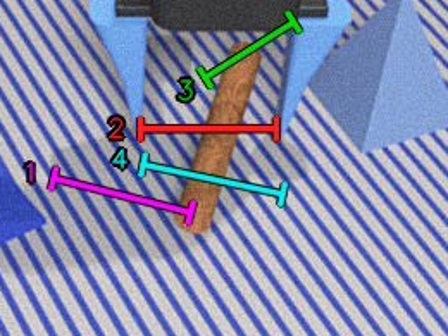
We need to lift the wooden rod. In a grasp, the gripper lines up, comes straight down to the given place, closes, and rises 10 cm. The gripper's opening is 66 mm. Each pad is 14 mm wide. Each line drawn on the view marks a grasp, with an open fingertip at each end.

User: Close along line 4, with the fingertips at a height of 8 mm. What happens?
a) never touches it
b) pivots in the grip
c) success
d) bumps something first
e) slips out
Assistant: c
